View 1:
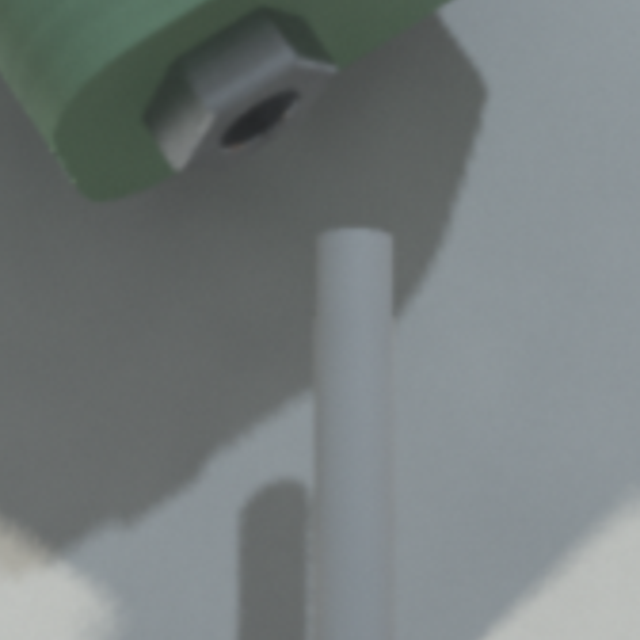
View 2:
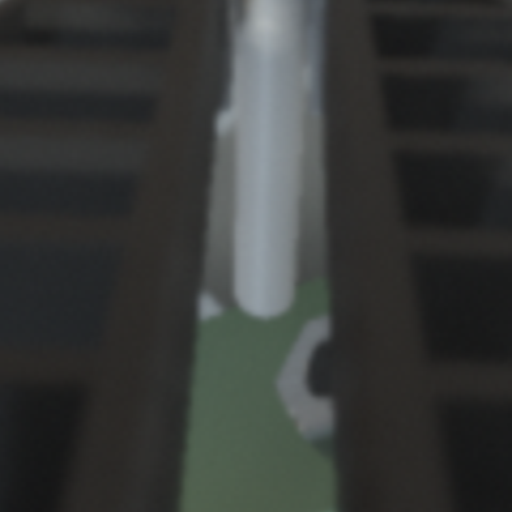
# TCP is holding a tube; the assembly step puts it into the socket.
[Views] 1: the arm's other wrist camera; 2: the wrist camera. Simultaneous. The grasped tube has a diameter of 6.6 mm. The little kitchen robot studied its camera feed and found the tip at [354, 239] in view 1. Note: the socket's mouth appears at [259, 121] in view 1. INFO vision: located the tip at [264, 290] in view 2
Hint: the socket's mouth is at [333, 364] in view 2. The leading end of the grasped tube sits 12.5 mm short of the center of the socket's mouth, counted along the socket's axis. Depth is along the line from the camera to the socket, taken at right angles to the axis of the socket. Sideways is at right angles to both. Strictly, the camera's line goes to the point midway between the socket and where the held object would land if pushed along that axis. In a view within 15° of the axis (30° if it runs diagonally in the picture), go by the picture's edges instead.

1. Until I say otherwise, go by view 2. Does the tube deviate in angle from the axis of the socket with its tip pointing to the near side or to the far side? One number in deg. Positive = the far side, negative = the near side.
23

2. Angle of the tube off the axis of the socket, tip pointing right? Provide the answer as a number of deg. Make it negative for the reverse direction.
-25
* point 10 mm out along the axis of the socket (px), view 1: [324, 217]
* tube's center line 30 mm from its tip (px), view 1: [354, 593]
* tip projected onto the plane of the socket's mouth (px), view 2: [323, 351]
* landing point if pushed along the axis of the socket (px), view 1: [273, 121]

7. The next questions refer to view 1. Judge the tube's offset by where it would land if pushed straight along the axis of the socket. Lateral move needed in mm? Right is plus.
-1.0 mm
